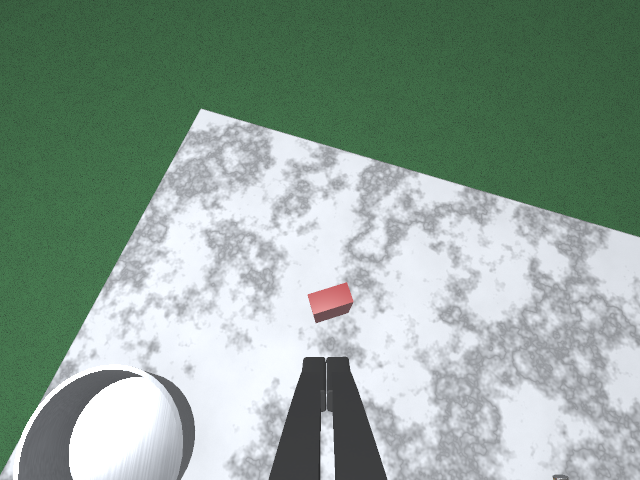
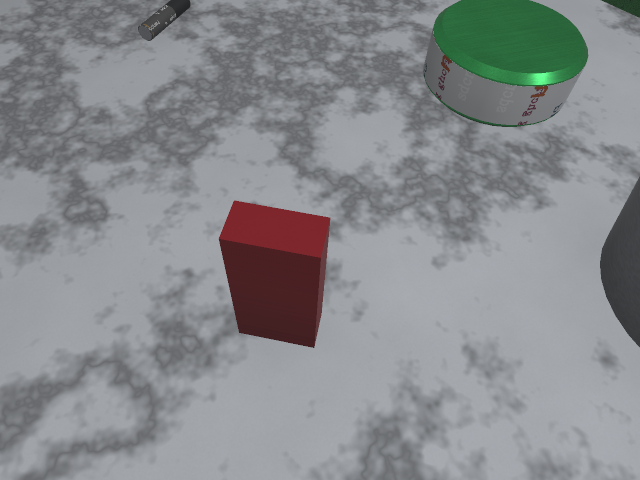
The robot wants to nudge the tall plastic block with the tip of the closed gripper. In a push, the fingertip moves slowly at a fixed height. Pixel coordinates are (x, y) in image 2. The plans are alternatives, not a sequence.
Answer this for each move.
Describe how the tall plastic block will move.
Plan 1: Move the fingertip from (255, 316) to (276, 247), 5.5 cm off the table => It starts to tip over.
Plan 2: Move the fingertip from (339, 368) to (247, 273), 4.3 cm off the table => It starts to tip over.
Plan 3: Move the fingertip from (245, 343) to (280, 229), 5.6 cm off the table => It starts to tip over.
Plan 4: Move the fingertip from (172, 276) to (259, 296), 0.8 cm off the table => It slides, and turns clockwise by about 25° (seen from above).
